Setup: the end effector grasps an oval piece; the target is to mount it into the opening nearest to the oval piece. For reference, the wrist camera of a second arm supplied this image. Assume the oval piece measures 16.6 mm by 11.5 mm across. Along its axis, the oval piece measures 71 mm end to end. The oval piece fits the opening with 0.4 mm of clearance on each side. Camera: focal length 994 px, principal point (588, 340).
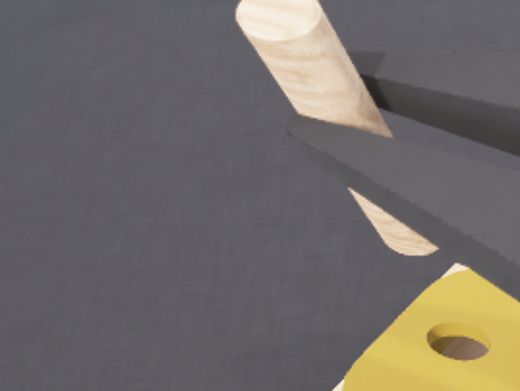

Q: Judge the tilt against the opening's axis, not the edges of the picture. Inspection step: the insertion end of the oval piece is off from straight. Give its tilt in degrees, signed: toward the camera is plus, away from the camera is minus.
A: -16°

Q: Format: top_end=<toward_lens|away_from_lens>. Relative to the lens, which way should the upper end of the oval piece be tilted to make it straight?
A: top_end=away_from_lens

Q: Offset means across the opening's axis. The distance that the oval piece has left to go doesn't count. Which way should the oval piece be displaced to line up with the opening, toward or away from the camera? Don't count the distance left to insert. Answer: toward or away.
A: toward

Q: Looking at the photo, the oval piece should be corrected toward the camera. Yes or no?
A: Yes

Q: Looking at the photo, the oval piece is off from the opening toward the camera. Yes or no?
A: No

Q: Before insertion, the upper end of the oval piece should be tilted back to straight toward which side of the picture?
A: Right

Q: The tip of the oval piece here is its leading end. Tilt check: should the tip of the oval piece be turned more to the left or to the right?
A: left

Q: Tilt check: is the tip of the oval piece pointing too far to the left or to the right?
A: right

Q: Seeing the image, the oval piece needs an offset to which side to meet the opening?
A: The right

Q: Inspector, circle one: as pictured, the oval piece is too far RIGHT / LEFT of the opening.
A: Left

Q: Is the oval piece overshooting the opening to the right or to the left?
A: left
